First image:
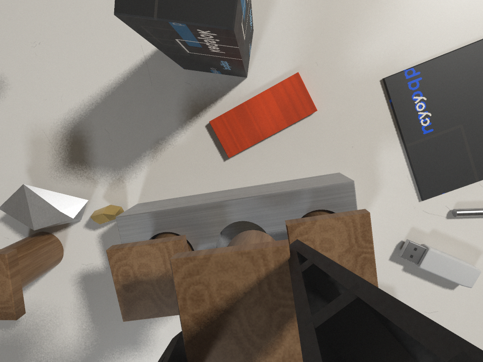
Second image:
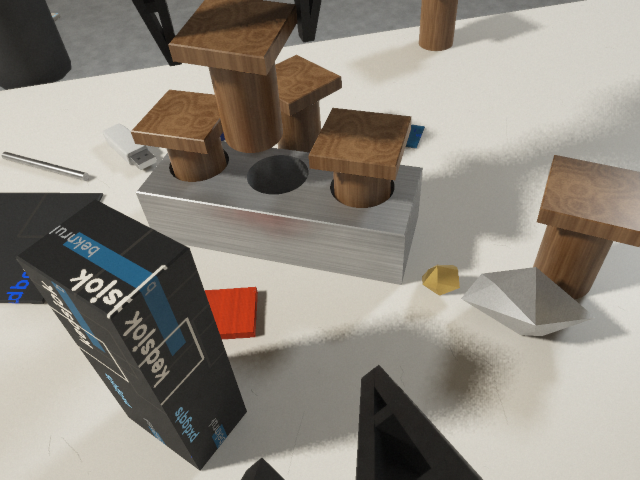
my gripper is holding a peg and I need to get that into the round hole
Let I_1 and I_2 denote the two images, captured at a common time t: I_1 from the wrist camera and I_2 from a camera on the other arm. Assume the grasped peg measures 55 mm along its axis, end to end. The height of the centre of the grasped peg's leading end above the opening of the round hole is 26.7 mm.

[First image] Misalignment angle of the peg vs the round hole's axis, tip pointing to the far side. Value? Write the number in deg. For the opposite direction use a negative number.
5

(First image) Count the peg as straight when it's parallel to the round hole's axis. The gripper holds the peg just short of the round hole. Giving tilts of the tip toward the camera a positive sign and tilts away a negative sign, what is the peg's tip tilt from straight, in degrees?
-5°

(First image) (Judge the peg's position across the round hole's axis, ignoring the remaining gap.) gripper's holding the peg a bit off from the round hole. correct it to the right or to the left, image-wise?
to the left

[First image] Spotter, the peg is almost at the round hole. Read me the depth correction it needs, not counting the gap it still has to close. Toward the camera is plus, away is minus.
-5.6 mm

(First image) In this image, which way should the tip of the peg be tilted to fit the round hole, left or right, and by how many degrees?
Left, 5 degrees

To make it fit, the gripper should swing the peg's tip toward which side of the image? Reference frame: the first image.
Left
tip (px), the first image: (253, 257)
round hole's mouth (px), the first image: (243, 247)
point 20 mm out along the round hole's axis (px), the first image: (241, 261)
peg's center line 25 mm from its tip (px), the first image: (247, 276)
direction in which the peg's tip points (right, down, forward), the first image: [0.13, -0.07, 0.99]
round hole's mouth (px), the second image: (277, 174)
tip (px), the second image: (253, 132)
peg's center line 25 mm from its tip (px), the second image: (246, 88)
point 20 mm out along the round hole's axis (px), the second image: (272, 141)
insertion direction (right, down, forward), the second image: [0.05, 0.70, 0.72]
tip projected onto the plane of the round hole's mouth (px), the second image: (261, 176)
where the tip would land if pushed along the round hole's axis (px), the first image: (254, 239)
